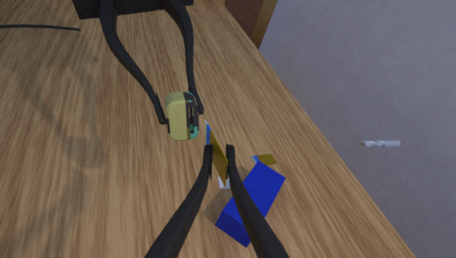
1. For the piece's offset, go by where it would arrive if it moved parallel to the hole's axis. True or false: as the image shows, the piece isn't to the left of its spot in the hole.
True

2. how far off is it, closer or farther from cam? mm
closer, 3.0 mm

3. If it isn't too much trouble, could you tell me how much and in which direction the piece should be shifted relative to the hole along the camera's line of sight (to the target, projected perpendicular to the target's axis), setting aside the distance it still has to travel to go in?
3.0 mm away from the camera

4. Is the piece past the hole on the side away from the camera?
No

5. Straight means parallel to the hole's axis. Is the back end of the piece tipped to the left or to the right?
right

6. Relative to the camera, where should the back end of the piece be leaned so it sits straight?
Toward the camera

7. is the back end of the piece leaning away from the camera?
yes

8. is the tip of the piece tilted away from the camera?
no
